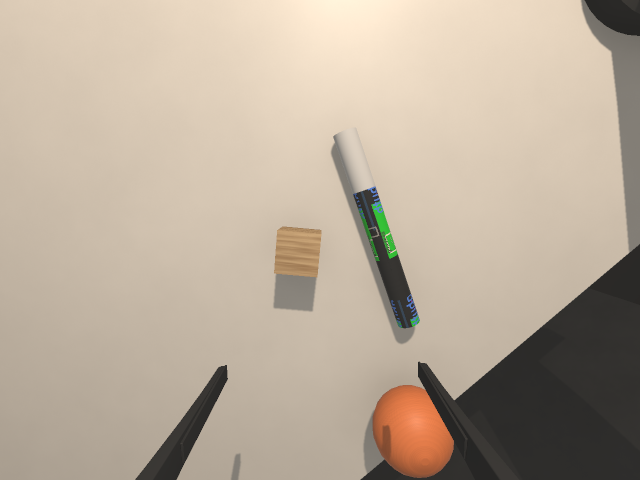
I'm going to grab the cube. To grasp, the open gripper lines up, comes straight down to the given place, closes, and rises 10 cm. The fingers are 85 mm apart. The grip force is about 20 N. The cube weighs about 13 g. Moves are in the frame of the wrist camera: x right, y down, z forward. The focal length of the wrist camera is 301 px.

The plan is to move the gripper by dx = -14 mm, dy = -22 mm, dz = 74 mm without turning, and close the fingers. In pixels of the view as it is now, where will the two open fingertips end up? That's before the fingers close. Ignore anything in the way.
(239, 293) and (362, 291)

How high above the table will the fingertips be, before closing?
14 mm

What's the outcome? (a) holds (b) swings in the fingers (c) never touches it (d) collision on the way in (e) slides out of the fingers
c
